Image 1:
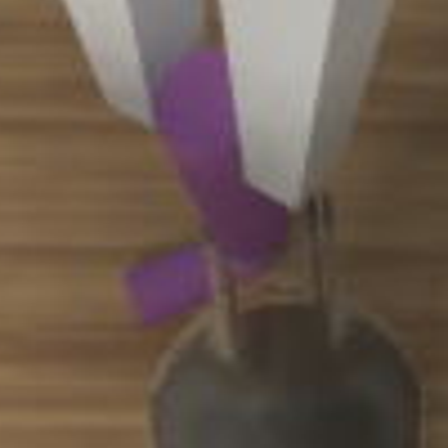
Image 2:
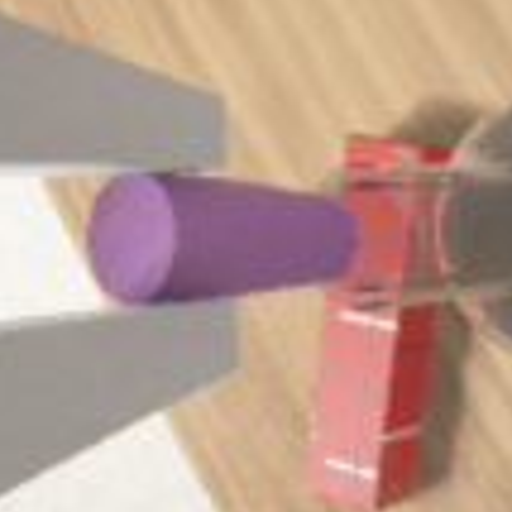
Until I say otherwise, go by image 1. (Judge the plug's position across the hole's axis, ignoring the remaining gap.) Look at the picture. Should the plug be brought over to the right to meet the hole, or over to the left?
right

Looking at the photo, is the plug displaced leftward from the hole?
Yes

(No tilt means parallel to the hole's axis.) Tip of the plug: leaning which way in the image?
Right

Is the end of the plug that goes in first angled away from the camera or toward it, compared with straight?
away

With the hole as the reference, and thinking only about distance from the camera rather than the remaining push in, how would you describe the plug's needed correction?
Further from the camera
